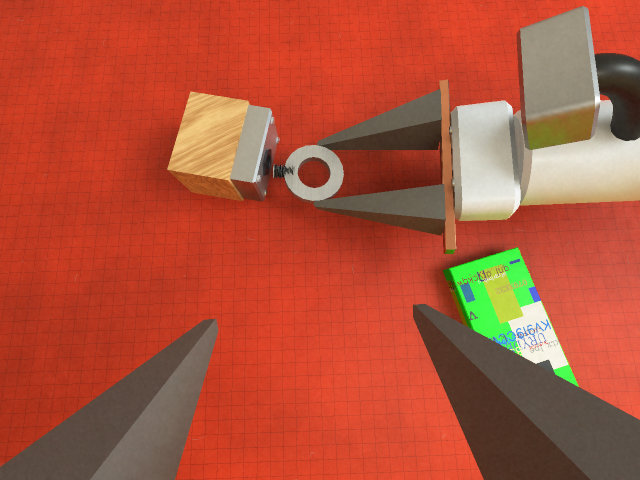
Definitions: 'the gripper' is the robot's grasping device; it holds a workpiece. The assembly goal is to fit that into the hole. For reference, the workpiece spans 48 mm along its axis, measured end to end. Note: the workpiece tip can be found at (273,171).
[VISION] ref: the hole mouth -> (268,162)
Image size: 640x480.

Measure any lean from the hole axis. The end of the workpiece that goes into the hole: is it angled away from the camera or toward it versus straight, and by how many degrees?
Toward the camera, 7°
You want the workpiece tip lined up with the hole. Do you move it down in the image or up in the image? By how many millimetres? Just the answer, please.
up, 5.3 mm
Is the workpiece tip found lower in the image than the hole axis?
yes
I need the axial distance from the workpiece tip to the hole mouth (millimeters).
5.5 mm
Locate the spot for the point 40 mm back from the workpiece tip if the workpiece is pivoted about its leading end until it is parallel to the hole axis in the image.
(330,180)
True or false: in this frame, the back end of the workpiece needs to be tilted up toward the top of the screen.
False
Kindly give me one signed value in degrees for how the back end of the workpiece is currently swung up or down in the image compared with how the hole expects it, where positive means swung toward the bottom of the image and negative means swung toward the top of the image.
-5°
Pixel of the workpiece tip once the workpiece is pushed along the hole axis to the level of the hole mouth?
(265,169)
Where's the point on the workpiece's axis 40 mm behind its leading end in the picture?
(331,175)
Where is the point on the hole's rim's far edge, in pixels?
(270,162)
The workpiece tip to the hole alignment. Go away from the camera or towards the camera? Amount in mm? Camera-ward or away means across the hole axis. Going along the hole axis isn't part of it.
Unclear from this view: probably between 4.0 mm towards and 9.0 mm away. A closer look or another angle would help.
